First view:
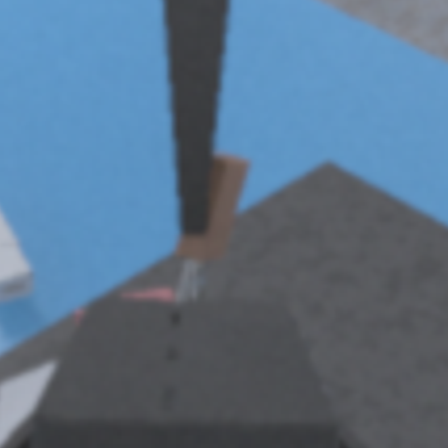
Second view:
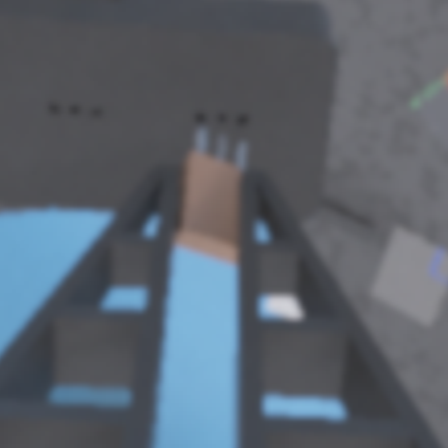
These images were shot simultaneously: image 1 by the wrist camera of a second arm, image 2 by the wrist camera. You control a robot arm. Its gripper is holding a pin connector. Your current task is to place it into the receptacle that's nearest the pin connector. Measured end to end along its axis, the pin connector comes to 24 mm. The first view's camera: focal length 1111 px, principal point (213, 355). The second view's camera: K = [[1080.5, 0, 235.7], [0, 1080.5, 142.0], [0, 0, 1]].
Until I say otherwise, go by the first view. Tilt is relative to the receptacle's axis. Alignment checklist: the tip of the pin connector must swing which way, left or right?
right

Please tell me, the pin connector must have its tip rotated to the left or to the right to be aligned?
To the right.

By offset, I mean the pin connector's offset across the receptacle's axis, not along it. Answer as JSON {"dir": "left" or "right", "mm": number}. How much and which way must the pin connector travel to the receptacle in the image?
{"dir": "left", "mm": 1.9}

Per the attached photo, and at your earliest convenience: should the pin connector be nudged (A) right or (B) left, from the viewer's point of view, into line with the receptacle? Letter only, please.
B

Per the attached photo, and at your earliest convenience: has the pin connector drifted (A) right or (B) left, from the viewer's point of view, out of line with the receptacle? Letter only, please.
A
